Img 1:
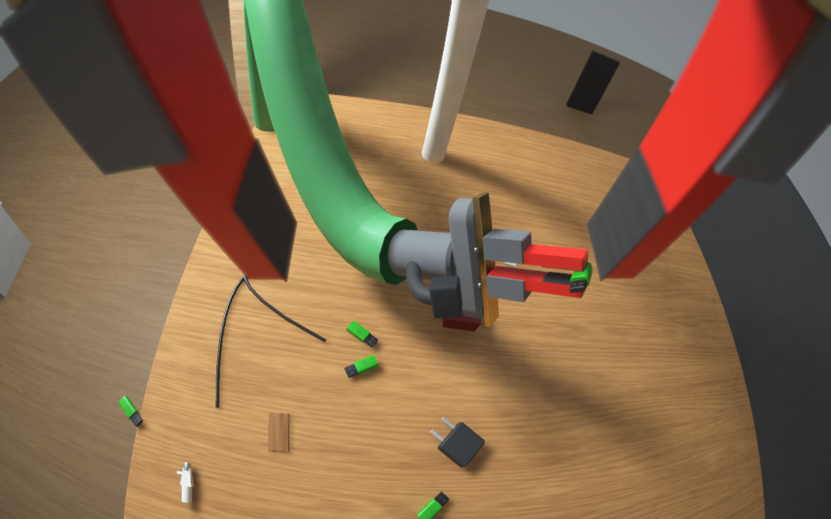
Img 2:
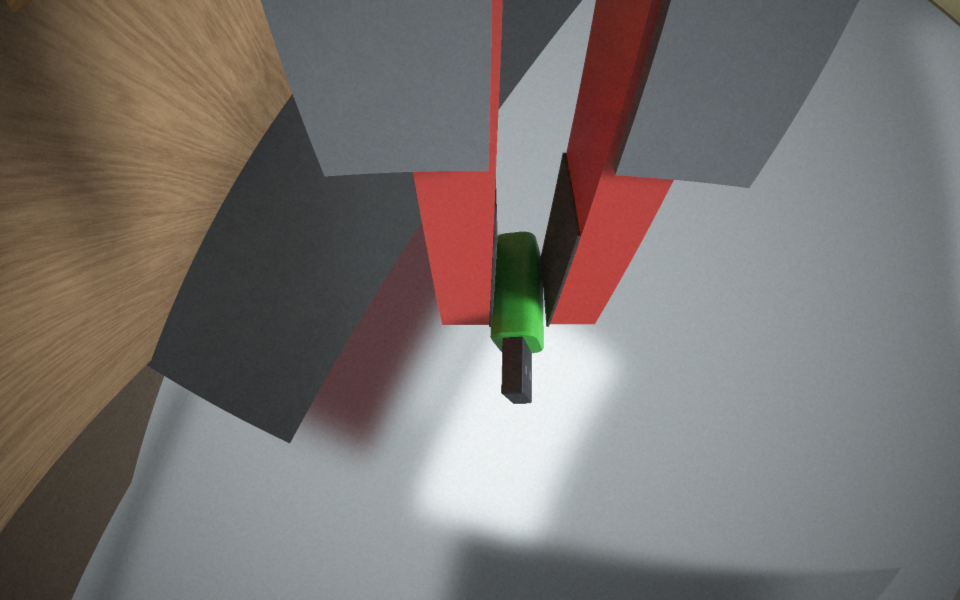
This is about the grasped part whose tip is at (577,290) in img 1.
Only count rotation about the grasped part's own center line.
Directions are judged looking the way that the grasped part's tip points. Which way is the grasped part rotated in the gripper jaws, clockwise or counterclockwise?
Clockwise

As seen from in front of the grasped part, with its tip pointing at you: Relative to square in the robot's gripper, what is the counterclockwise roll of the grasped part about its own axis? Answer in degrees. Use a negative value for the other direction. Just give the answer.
16

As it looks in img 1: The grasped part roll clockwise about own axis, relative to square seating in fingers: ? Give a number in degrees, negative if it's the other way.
-16
